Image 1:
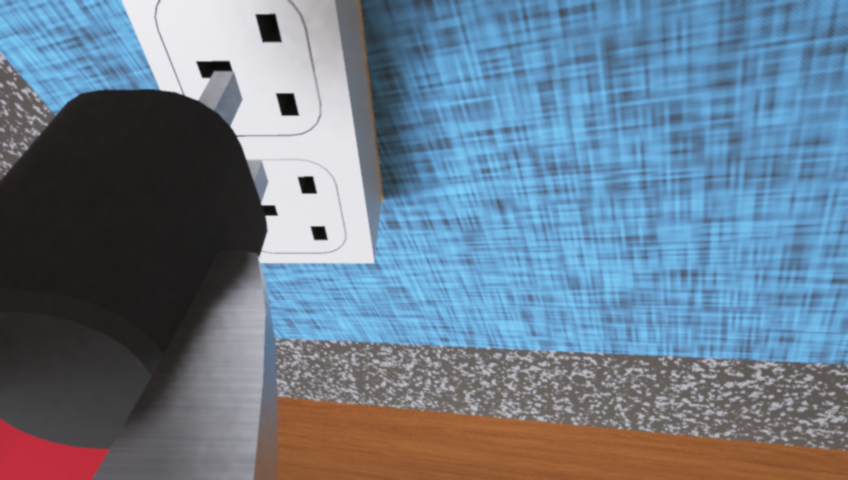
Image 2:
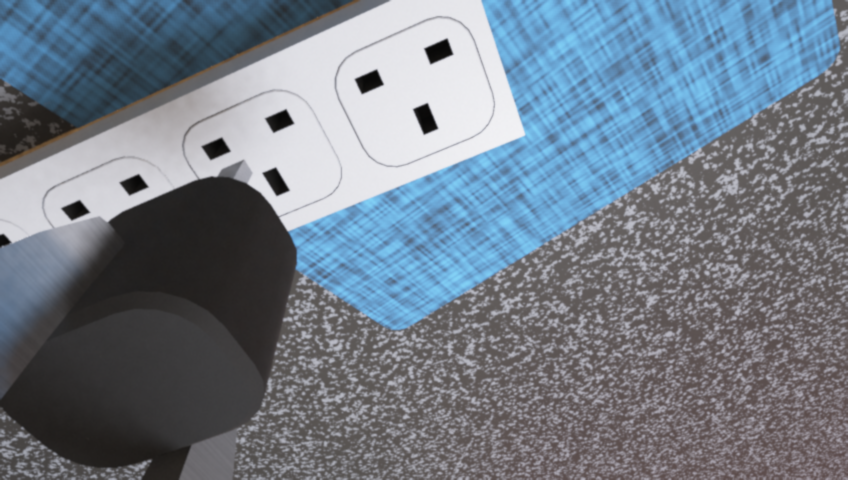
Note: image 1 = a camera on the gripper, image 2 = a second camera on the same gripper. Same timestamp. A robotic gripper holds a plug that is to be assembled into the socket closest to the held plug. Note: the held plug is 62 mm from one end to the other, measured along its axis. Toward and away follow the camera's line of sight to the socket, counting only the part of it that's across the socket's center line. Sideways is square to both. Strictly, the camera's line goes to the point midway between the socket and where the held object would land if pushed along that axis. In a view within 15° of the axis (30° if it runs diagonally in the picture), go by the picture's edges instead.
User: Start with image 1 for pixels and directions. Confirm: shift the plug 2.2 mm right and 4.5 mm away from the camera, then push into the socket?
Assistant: Yes. It's already straight, so go ahead.
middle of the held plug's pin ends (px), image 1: (200, 130)
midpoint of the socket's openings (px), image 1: (243, 69)
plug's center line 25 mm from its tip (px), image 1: (159, 210)
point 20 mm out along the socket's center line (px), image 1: (222, 112)
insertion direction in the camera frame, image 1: [0.03, -0.73, 0.69]
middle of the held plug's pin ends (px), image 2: (220, 217)
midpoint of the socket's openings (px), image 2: (264, 161)
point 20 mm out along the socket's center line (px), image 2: (250, 189)
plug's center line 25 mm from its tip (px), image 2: (191, 270)
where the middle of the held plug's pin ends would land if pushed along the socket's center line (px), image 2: (248, 165)
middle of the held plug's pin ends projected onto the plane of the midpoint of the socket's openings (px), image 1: (241, 51)
